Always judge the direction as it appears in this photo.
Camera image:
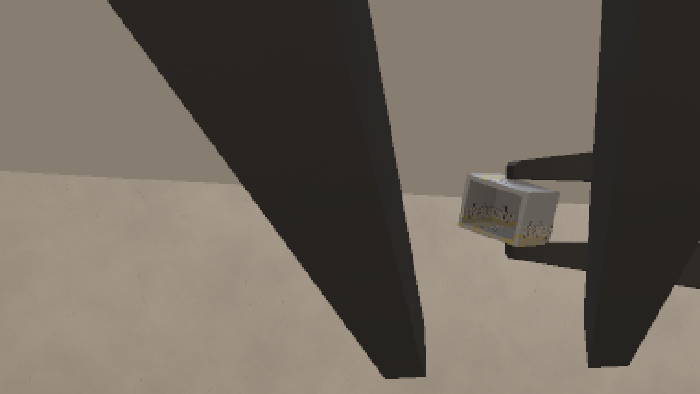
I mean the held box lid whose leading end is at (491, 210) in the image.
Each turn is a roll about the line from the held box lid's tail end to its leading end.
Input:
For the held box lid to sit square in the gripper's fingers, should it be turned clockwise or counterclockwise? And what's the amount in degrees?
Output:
counterclockwise, 15.2°
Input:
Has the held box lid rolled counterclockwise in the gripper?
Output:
no
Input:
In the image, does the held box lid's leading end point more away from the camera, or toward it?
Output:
toward
